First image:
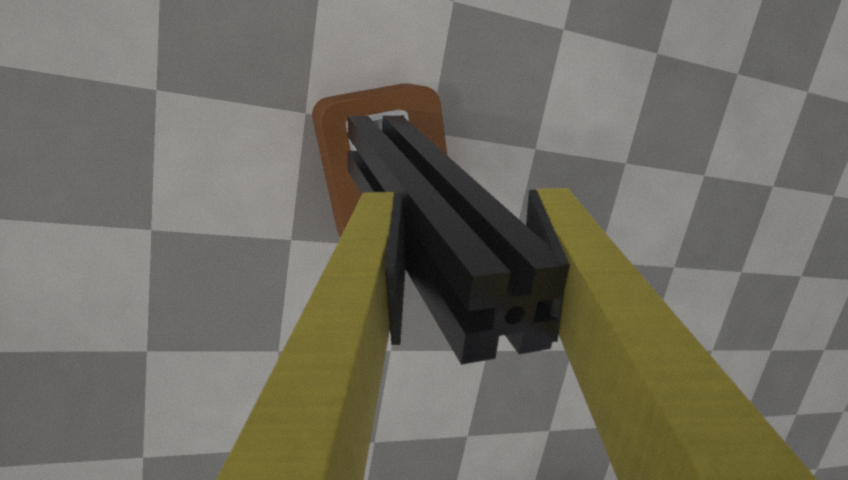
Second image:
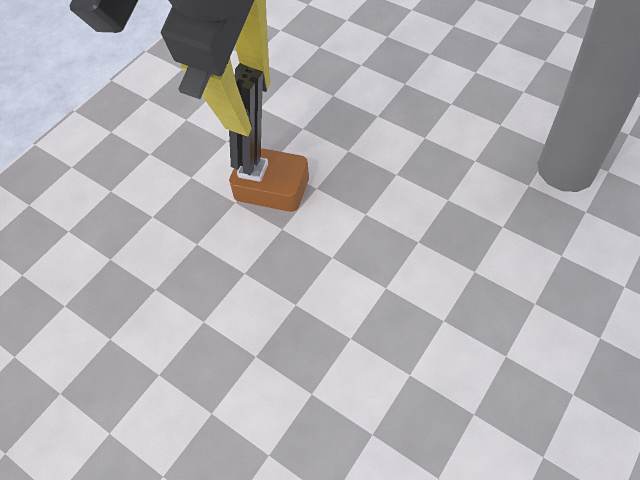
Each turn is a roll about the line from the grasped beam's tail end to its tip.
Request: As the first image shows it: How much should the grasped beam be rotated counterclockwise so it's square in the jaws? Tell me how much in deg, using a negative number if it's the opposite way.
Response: 6
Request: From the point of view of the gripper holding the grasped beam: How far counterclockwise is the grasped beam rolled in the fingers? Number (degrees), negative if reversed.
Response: -6
